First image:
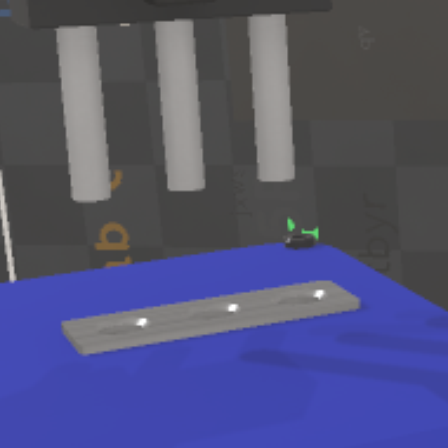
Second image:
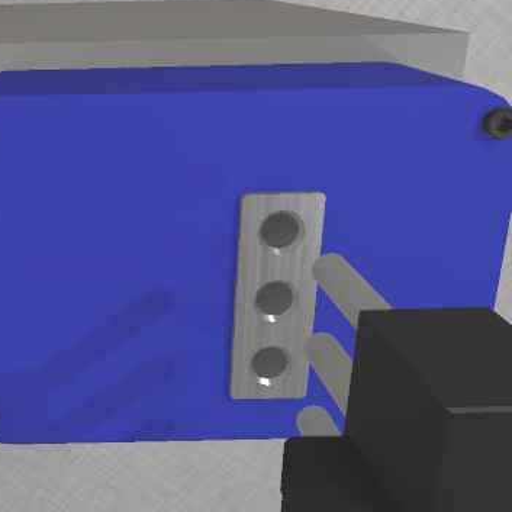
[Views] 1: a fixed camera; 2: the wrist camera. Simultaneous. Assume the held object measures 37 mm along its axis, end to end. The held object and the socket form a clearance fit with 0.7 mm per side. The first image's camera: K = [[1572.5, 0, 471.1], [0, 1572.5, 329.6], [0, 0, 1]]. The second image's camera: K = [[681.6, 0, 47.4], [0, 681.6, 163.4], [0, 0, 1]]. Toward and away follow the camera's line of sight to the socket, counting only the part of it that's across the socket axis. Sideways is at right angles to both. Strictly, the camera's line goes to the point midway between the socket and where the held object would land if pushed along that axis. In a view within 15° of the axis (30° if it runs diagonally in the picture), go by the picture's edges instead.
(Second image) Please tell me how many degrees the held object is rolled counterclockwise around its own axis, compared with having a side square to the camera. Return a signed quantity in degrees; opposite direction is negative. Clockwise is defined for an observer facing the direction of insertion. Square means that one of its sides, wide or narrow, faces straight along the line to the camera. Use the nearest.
-35

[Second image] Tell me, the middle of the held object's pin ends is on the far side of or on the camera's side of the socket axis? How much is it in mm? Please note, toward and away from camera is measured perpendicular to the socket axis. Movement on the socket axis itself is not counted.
camera's side, 1 mm

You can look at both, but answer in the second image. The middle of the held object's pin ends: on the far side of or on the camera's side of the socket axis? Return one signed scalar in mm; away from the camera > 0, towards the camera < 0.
-1
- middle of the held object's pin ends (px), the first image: (186, 187)
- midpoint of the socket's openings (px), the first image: (211, 311)
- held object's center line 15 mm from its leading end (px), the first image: (177, 69)
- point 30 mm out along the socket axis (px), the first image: (189, 80)
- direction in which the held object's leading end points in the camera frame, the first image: [0.03, 0.96, 0.27]
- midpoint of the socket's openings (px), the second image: (276, 301)
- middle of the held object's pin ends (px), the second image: (320, 347)
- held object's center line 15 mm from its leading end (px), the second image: (370, 418)
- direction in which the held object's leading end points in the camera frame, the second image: [-0.01, -0.31, 0.95]
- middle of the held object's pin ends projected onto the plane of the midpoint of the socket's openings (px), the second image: (281, 292)
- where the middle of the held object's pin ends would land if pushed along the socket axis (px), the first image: (198, 311)
